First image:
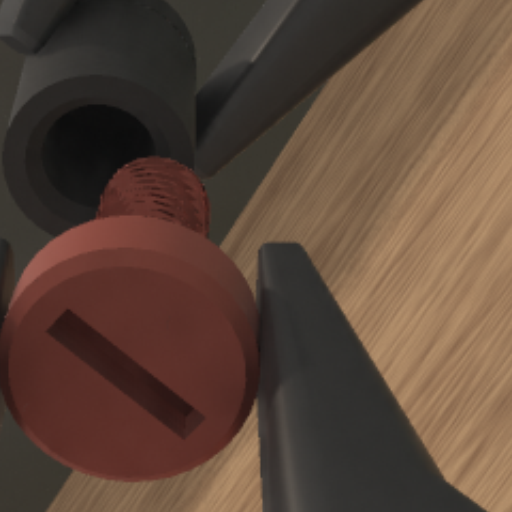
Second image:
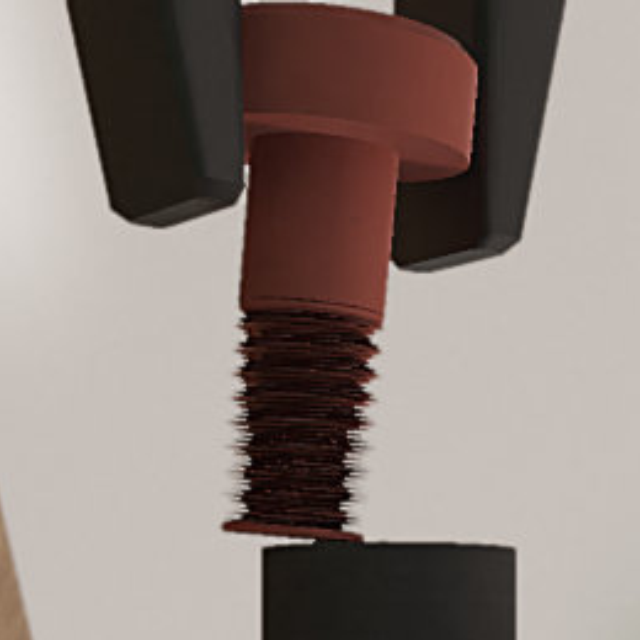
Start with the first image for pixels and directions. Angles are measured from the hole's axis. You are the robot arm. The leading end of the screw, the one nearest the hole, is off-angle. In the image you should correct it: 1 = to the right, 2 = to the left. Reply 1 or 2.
2
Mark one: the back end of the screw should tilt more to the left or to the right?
right
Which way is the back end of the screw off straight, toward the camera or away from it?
Toward the camera, by 5°.
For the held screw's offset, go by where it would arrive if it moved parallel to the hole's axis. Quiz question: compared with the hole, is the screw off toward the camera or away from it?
Away from it
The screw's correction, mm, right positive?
-5.5 mm
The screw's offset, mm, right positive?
5.5 mm
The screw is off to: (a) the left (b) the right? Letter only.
b
